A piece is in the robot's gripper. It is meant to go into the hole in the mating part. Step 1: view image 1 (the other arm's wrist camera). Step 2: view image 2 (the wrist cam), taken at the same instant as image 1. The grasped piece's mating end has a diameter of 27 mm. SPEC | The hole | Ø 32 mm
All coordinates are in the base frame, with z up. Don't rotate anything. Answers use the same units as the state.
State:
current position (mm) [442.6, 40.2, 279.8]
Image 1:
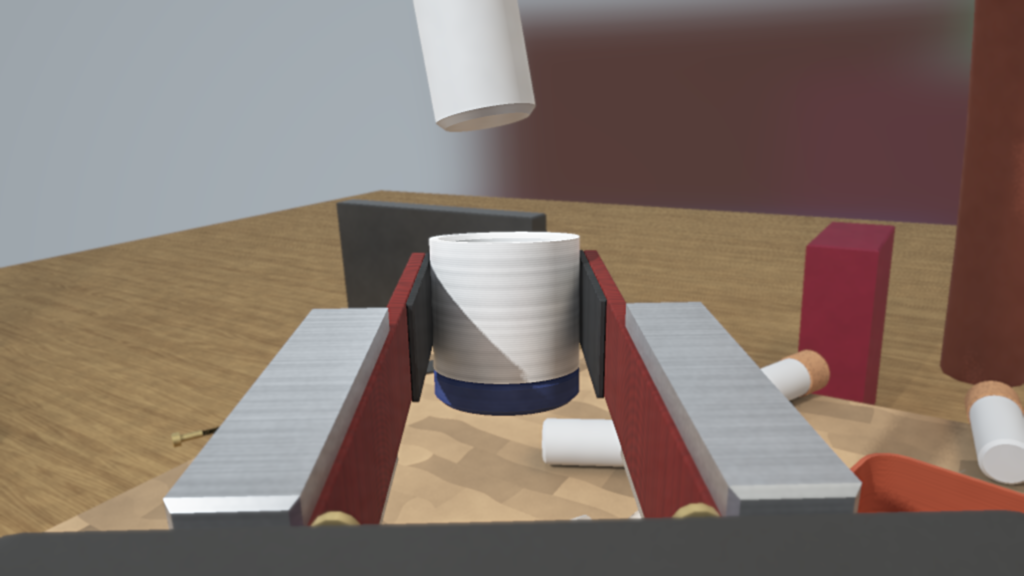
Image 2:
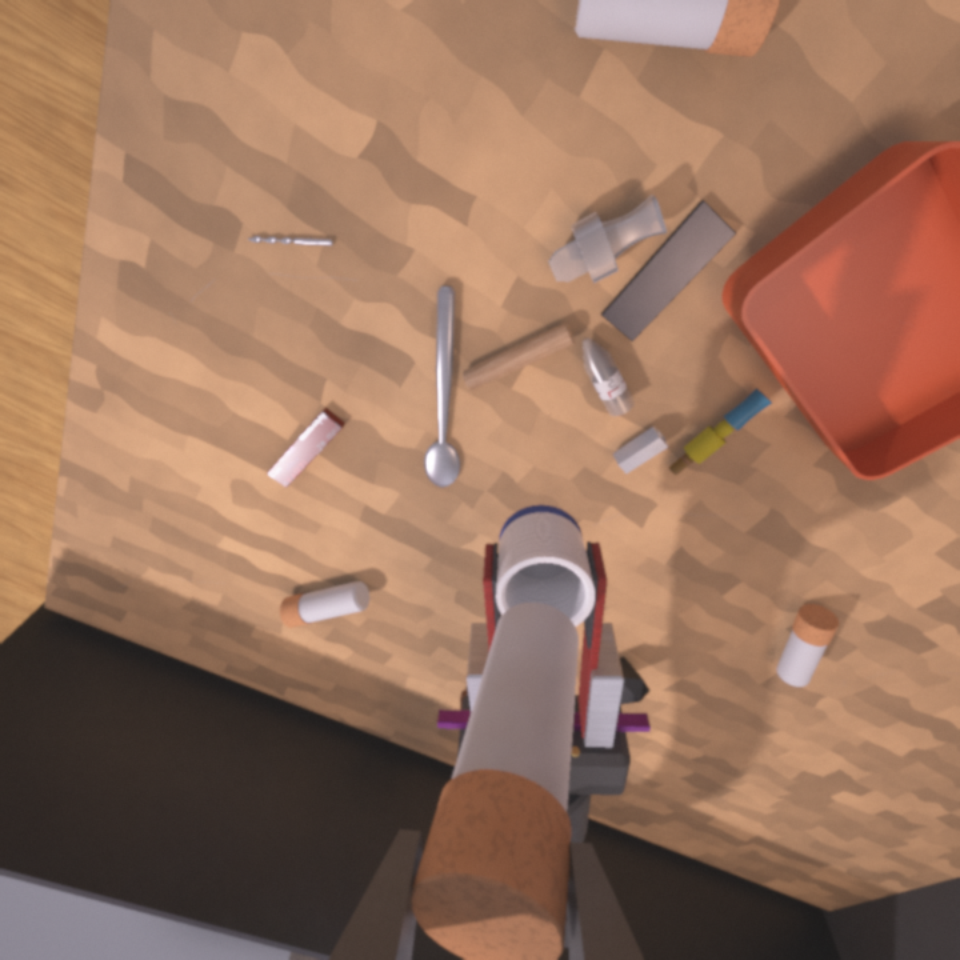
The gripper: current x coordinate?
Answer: 442.6

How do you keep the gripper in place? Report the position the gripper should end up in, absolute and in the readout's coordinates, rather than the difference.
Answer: [442.6, 40.2, 279.8]
